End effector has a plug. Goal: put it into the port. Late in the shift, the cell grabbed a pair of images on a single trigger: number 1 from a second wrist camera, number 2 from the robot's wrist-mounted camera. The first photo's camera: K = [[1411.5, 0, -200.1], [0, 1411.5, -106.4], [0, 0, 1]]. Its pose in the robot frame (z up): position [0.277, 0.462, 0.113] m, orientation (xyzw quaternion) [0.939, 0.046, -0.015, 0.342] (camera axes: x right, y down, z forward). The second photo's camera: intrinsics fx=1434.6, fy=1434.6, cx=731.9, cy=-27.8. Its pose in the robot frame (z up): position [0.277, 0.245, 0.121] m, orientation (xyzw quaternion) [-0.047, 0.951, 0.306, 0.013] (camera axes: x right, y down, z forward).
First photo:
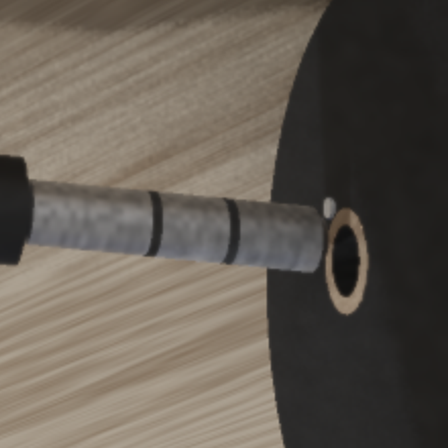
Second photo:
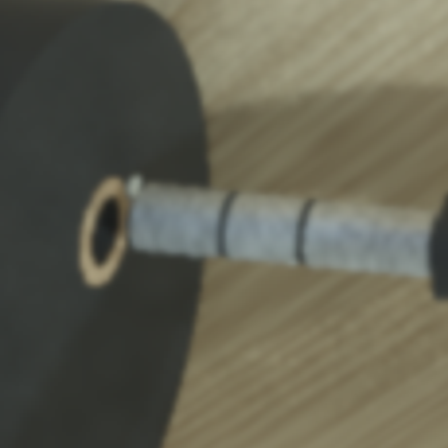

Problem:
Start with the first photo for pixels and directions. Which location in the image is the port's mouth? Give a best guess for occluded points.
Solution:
(345, 260)

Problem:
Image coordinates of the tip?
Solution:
(320, 240)

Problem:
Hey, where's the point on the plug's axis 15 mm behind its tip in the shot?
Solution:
(169, 225)

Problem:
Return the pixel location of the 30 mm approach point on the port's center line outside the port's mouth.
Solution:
(40, 231)

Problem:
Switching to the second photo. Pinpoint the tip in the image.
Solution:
(135, 215)

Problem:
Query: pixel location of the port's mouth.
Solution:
(105, 231)

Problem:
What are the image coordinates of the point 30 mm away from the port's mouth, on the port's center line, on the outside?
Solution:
(417, 261)

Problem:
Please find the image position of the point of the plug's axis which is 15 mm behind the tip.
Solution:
(289, 230)

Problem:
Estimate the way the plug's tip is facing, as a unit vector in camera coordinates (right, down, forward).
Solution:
[-1.00, -0.10, 0.00]

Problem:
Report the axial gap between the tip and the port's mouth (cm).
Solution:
0.20

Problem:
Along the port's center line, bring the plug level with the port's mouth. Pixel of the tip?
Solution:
(114, 213)

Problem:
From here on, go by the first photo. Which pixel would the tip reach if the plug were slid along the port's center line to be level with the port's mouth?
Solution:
(340, 241)

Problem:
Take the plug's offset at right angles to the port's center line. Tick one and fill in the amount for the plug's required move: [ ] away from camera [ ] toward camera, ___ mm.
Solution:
Toward camera, 1.5 mm

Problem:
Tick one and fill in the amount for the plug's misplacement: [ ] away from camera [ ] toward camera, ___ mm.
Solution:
Away from camera, 1.5 mm

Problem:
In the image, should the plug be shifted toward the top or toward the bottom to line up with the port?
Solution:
Toward the bottom

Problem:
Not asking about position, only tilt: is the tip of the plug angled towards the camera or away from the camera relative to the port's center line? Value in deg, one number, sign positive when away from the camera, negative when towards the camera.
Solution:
0

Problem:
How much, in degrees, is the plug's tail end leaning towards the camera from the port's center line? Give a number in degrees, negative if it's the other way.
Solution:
0
